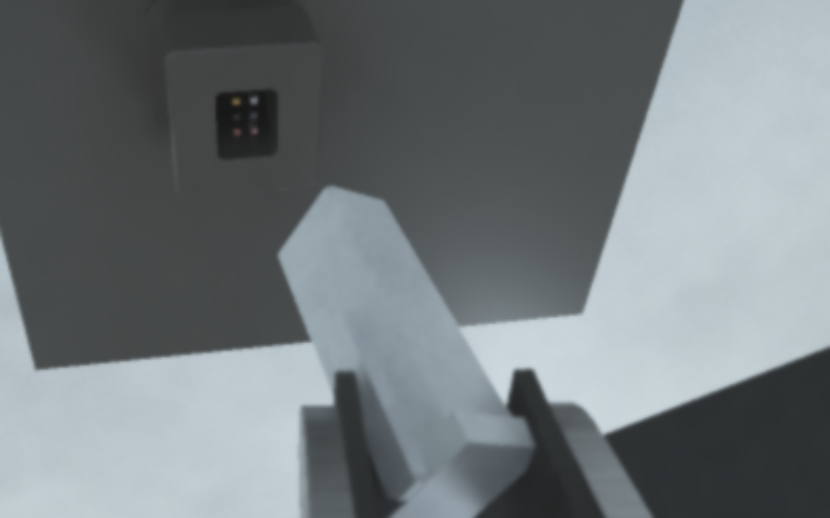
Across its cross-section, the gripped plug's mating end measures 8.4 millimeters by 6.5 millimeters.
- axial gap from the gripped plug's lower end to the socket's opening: 22 mm
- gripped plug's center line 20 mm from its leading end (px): (433, 438)
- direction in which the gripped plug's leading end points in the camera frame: [-0.26, -0.60, 0.76]
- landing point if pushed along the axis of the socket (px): (289, 99)
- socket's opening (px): (247, 125)

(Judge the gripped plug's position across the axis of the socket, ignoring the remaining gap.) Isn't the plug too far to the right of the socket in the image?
Yes

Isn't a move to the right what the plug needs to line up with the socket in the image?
No
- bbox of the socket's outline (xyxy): [214, 88, 277, 160]

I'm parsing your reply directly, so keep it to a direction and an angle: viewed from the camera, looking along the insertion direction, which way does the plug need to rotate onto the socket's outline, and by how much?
counterclockwise 29°

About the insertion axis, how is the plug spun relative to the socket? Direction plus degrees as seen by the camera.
CW 29°
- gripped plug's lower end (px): (330, 227)

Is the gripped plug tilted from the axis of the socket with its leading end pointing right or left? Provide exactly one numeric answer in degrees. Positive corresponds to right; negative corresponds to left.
-7

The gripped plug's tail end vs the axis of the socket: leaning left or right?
right

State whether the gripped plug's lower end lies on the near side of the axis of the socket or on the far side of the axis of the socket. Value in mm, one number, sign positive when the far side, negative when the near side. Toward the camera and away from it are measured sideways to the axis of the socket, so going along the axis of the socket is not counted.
-2

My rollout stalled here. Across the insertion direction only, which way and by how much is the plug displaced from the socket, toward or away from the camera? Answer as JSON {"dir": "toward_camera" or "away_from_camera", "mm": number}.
{"dir": "toward_camera", "mm": 2}

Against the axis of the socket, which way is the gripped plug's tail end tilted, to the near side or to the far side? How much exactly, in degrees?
far side, 7°

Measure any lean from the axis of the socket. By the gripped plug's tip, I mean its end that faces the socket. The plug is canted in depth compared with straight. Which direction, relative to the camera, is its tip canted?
Toward the camera
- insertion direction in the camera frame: [-0.12, -0.54, 0.83]
